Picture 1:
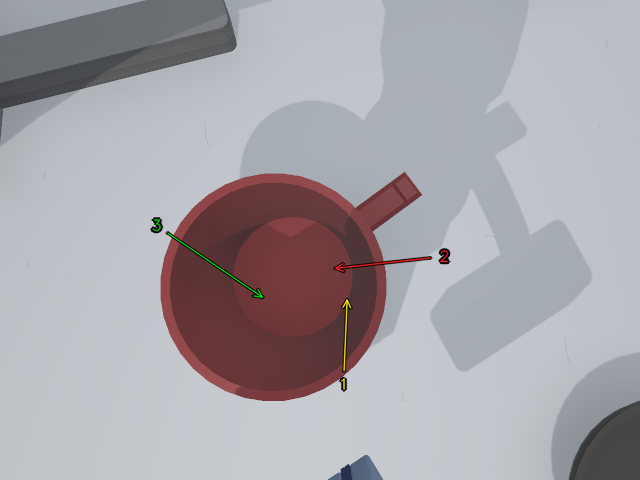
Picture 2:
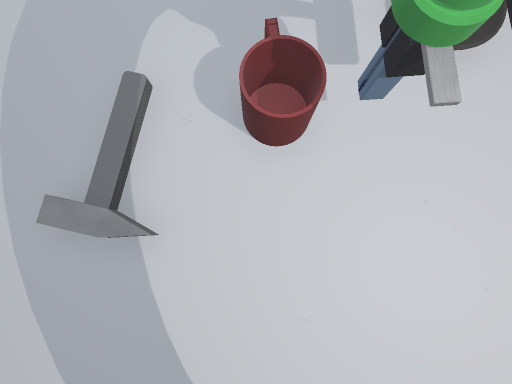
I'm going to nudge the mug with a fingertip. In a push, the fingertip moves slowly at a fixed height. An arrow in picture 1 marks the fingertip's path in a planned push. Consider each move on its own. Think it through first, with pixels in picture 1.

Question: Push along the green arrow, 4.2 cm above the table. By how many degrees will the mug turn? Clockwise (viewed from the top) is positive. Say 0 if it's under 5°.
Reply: Center of mass: [296, 271]
Path: [167, 232] to [262, 297]
Looking along the push, its line passes 2.1 cm right of the center of mass.
Pushing on the right turns it counterclockwise.
Answer: -28

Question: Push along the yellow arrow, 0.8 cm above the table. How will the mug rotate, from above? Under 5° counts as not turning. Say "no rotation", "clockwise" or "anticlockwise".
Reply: Center of mass: [296, 271]
Path: [344, 370] to [347, 299]
Looking along the push, its line passes 3.0 cm right of the center of mass.
Pushing on the right turns it counterclockwise.
Answer: anticlockwise
